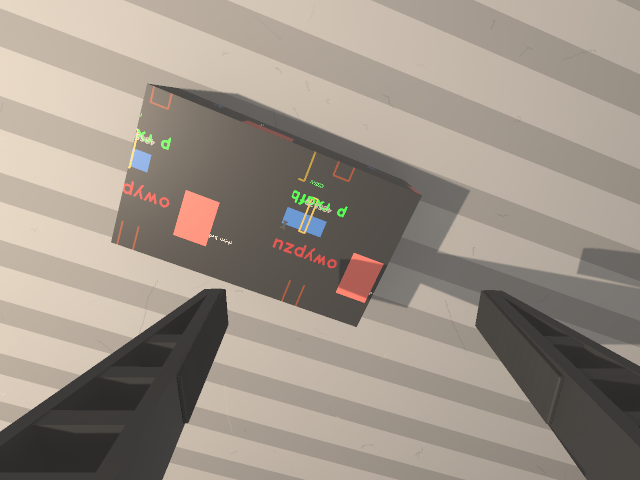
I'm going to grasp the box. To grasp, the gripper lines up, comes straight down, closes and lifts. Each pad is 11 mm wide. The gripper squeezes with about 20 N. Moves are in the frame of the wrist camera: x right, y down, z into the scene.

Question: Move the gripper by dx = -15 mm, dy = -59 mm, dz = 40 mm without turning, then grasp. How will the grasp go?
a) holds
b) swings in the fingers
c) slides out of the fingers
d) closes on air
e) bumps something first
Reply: e

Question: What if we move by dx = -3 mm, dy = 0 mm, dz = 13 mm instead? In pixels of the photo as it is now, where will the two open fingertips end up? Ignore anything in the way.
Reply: (228, 299) and (450, 300)

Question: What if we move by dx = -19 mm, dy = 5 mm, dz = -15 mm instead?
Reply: (127, 340) and (423, 341)

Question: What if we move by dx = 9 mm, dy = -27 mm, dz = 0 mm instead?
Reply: (262, 203) and (512, 206)
